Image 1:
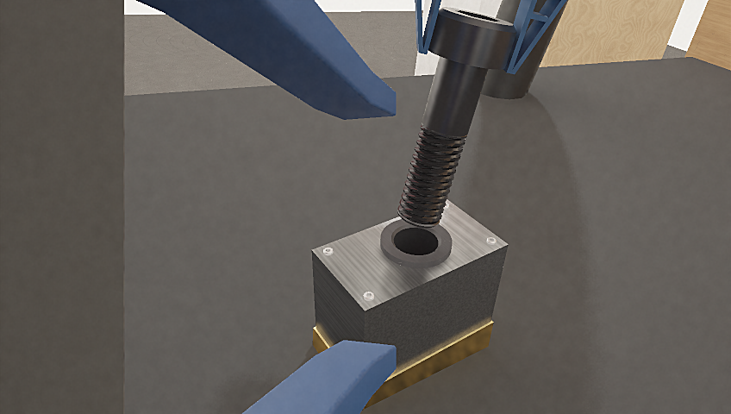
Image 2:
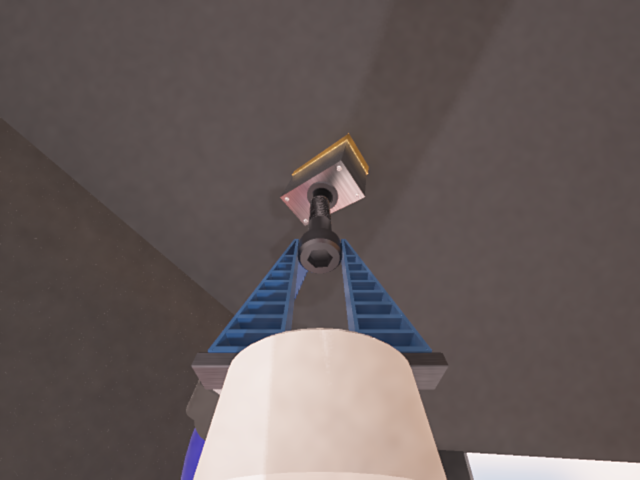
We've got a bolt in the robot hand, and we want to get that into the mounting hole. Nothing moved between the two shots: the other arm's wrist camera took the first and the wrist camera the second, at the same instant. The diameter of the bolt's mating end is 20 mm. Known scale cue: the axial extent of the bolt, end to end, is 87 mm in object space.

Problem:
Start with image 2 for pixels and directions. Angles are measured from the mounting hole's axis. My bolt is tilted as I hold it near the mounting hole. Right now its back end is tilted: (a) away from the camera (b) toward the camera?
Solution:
b
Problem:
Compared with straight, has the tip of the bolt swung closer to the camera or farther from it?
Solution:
farther
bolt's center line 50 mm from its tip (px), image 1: [449, 109]
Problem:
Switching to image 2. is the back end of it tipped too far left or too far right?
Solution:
right
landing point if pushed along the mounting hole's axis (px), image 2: [322, 197]
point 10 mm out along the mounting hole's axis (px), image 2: [320, 202]
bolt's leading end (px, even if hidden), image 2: [319, 204]
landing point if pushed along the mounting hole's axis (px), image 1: [416, 239]
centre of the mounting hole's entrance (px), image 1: [416, 239]
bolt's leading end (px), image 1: [418, 217]
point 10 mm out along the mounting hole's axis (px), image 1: [417, 221]
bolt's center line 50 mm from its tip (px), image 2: [319, 230]
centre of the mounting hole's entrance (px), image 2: [322, 197]
